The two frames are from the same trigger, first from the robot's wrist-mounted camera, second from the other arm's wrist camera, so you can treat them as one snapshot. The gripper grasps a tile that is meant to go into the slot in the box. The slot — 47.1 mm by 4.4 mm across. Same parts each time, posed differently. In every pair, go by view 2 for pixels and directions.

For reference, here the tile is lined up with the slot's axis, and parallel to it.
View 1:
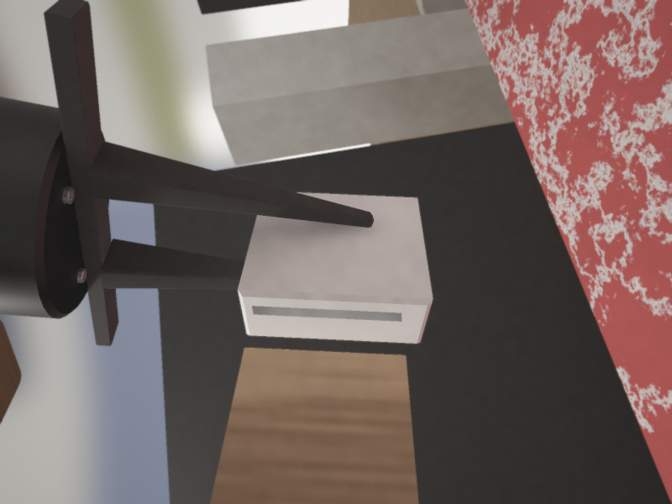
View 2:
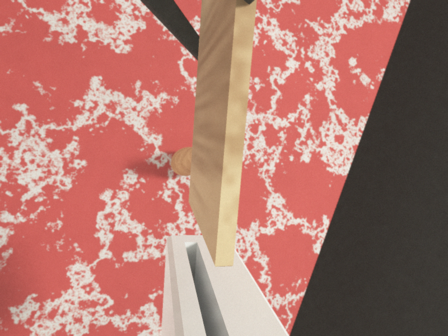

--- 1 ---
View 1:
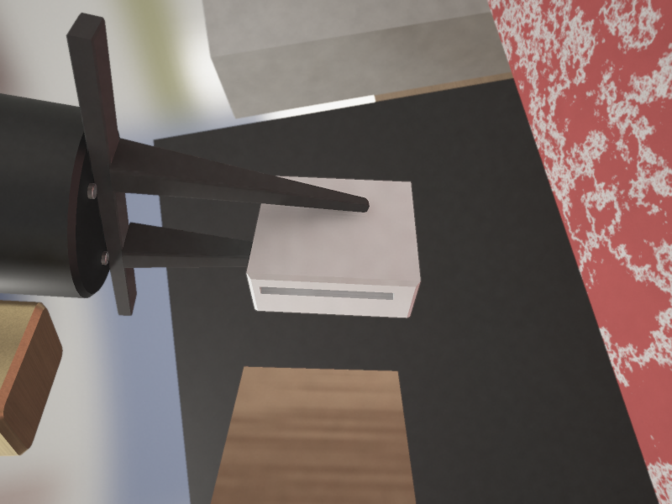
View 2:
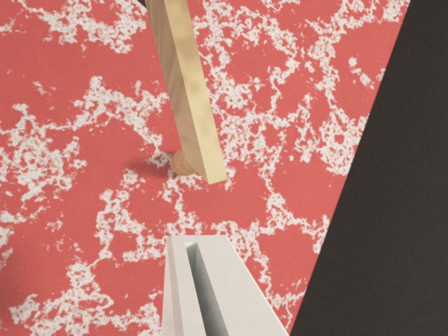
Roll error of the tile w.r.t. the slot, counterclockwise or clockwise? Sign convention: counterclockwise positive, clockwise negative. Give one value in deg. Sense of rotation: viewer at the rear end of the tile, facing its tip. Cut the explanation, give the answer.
0.0
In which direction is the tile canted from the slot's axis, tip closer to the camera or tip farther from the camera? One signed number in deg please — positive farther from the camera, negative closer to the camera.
1.7
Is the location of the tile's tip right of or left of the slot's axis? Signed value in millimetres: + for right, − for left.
-2.2
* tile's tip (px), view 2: (200, 166)
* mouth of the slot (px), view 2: (200, 276)
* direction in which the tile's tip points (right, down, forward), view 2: [0.22, 0.96, 0.18]
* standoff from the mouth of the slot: 30.1 mm

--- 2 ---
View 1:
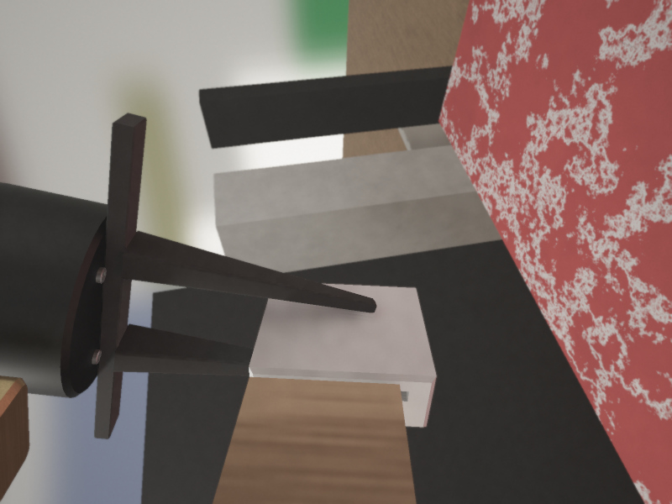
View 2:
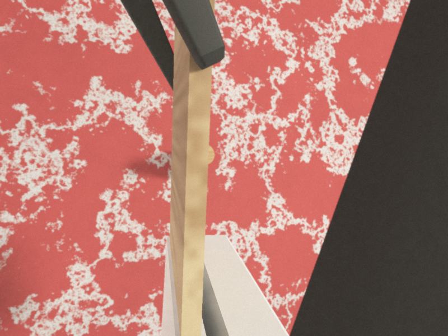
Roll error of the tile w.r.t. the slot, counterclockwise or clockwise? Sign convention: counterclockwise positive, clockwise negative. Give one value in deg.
0.0
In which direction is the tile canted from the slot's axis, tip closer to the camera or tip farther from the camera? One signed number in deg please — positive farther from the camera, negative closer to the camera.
0.3
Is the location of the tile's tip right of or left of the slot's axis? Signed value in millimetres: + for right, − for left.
-5.3
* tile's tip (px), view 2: (180, 276)
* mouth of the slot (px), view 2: (200, 276)
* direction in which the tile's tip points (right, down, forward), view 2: [-0.05, 0.99, 0.14]
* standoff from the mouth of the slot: 2.2 mm

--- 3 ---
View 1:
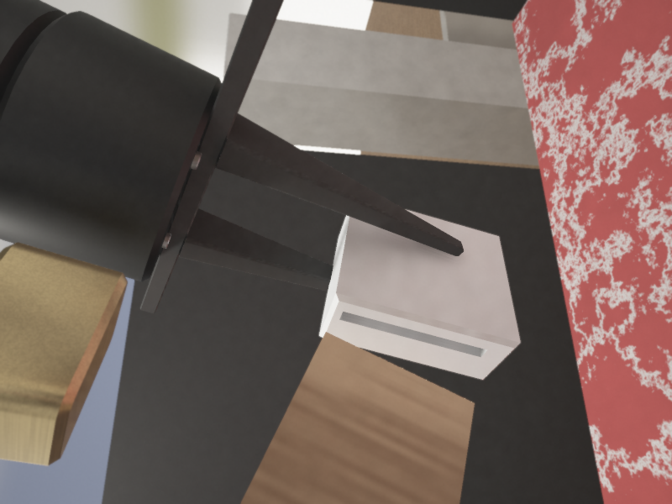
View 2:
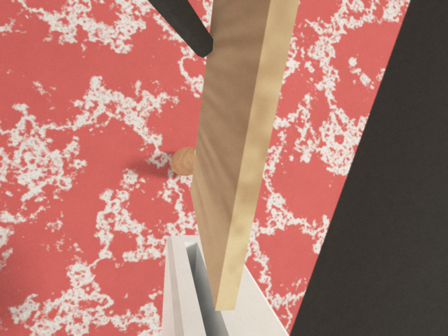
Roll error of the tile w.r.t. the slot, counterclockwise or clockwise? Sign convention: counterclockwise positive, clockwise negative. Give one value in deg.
0.0
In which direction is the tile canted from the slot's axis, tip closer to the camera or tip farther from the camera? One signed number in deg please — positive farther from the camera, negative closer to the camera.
12.7
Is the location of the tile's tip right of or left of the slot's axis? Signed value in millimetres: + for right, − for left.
0.6
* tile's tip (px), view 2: (206, 234)
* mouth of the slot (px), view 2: (200, 276)
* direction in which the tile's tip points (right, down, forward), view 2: [-0.15, 0.93, 0.35]
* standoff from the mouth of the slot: 13.8 mm

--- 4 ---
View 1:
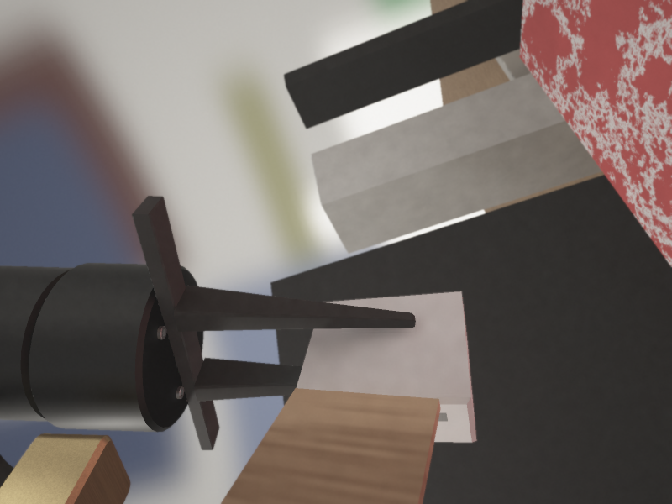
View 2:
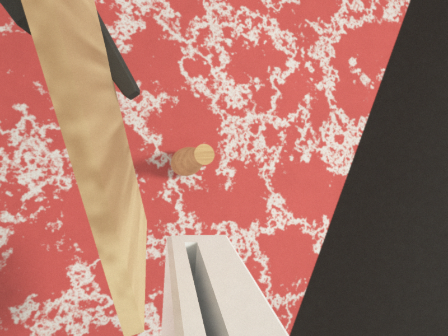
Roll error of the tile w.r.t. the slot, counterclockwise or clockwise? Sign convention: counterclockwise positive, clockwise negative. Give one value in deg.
0.7
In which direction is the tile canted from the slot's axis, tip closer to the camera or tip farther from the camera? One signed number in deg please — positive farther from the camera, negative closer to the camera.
8.2
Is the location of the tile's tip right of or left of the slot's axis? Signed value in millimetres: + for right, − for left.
-16.3
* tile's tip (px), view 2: (139, 263)
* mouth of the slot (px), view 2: (200, 276)
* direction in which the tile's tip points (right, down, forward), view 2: [0.13, 0.94, 0.30]
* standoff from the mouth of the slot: 4.3 mm

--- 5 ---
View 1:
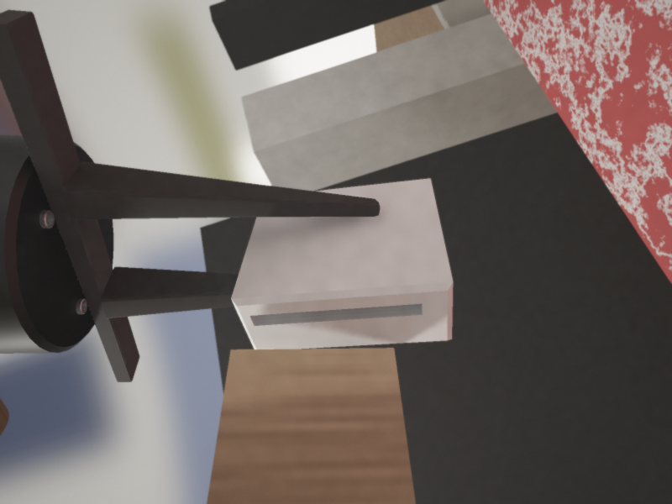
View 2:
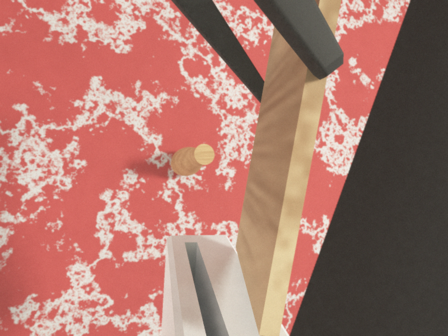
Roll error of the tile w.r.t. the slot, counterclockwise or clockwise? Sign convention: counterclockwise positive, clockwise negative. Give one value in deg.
-10.8
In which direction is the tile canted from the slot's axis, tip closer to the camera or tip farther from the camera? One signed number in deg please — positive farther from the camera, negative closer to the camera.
-5.1
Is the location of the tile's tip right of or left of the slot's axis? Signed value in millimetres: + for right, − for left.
13.0
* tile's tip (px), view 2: (250, 278)
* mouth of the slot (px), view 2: (200, 276)
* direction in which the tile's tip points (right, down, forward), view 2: [-0.17, 0.98, 0.05]
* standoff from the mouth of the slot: 3.3 mm
